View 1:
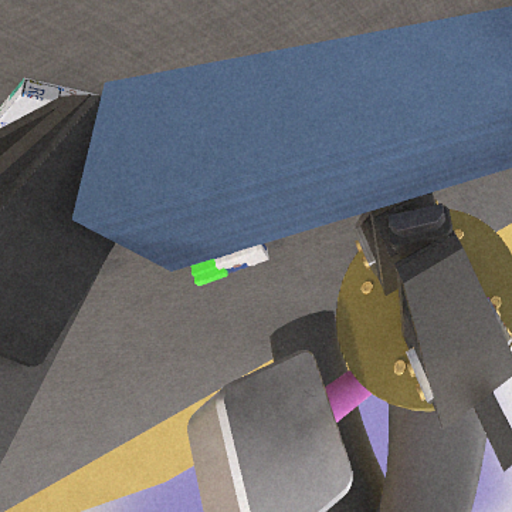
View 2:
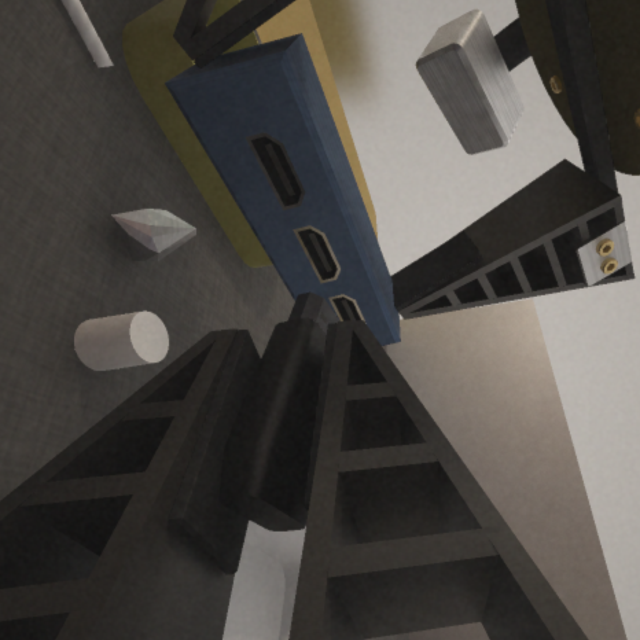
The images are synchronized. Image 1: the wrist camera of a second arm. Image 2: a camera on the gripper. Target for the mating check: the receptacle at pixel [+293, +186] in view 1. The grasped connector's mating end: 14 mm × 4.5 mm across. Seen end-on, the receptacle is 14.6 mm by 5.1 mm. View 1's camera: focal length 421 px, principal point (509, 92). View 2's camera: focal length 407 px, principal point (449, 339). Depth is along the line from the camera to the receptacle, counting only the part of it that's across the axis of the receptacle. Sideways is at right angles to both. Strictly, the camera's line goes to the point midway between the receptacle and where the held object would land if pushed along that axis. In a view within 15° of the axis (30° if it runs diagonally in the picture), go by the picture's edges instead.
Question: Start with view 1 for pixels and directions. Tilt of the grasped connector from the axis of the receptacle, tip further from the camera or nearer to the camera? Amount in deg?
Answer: 8° nearer
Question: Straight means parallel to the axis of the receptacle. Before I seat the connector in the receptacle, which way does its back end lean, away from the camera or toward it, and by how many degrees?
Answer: Away from the camera, by 8 degrees.
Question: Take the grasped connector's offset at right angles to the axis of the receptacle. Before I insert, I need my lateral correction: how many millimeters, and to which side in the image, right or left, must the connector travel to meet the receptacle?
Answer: 20.3 mm, left
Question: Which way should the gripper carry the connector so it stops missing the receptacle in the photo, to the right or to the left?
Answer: It should carry it to the left.
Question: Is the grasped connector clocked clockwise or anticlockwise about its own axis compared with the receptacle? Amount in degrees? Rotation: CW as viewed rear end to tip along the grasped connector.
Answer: 6° anticlockwise
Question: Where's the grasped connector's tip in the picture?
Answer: (416, 217)
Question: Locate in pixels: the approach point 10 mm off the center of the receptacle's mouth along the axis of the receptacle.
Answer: (308, 206)
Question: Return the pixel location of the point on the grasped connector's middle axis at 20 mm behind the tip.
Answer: (422, 233)
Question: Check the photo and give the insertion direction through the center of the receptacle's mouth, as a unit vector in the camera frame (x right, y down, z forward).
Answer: [0.08, -0.62, -0.78]
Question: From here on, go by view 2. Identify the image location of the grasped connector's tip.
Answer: (326, 316)
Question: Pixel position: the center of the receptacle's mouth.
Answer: (279, 172)
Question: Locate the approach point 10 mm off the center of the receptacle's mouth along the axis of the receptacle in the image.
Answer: (271, 192)
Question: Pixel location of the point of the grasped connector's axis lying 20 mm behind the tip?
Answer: (301, 396)
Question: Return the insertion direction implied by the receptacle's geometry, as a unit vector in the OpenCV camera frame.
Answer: [-0.13, -0.68, 0.72]
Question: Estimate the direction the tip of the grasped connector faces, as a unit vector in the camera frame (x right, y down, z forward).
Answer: [0.01, -0.73, 0.68]
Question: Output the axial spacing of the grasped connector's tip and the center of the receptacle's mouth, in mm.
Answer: 24.7
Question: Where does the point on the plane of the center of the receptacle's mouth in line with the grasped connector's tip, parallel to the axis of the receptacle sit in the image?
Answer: (335, 252)
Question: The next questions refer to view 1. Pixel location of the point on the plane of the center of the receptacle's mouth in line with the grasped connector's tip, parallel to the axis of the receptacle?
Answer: (406, 171)
